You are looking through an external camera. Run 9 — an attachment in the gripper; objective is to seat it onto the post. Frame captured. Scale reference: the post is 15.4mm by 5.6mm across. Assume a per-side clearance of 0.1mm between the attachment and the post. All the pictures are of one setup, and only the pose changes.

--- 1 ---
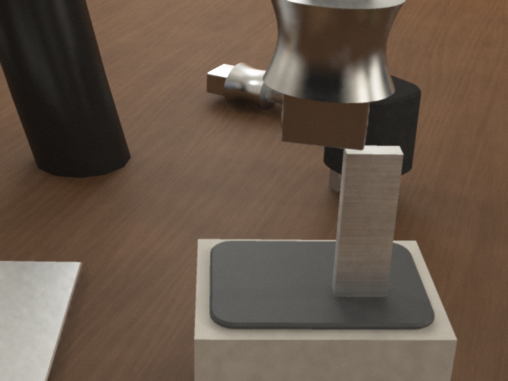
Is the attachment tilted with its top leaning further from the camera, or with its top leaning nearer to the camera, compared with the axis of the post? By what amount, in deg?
nearer, 4 deg

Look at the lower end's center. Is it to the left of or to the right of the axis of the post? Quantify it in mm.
left, 14 mm

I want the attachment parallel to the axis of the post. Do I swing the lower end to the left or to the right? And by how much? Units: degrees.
right, 1 deg

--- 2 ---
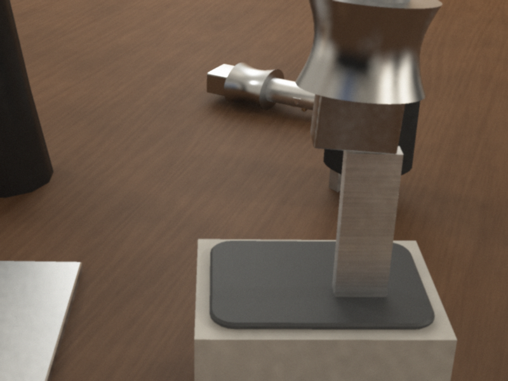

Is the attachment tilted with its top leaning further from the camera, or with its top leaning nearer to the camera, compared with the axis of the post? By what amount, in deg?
further, 3 deg

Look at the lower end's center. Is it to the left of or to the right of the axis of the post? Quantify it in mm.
left, 6 mm

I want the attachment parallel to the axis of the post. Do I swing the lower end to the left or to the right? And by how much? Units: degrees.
right, 3 deg

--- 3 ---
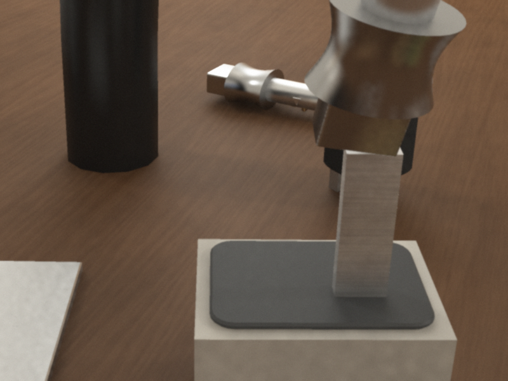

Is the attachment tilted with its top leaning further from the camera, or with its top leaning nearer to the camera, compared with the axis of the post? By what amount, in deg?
nearer, 12 deg

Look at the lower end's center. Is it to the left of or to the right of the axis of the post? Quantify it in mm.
left, 6 mm

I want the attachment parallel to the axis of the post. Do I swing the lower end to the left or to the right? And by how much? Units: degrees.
right, 11 deg

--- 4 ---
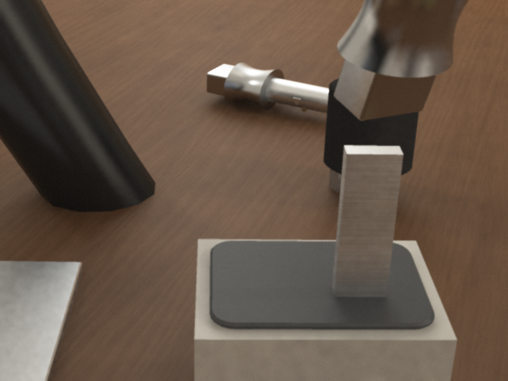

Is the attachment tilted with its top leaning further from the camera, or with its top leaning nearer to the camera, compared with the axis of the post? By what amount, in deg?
nearer, 8 deg

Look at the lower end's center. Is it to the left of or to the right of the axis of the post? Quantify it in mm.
0 mm

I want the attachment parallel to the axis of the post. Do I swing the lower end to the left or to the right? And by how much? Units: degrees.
right, 12 deg

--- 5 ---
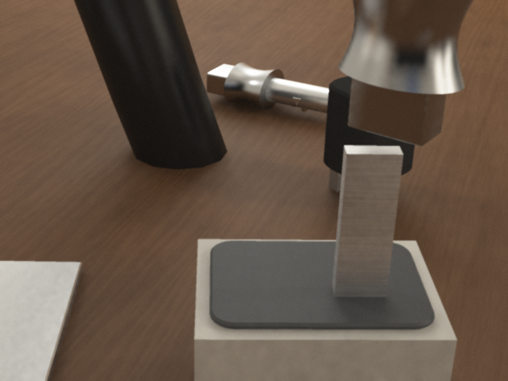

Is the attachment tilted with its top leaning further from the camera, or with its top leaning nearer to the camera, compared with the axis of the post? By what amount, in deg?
0 deg

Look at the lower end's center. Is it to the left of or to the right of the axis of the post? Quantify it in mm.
right, 5 mm

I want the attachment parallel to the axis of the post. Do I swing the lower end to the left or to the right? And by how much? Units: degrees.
0 deg

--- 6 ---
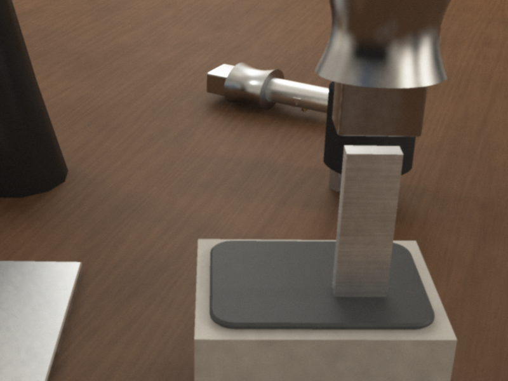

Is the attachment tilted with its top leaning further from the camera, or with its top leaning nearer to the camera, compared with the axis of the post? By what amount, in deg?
0 deg

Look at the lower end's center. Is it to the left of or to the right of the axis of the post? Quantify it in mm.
0 mm

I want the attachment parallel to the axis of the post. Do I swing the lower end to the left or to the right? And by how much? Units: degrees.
0 deg

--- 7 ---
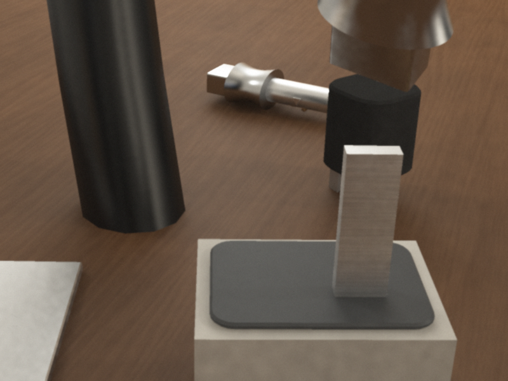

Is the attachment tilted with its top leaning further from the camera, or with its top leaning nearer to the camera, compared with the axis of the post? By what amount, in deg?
nearer, 21 deg

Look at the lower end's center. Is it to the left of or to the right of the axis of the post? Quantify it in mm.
left, 1 mm

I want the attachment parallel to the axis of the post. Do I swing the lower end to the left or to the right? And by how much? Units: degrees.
right, 1 deg
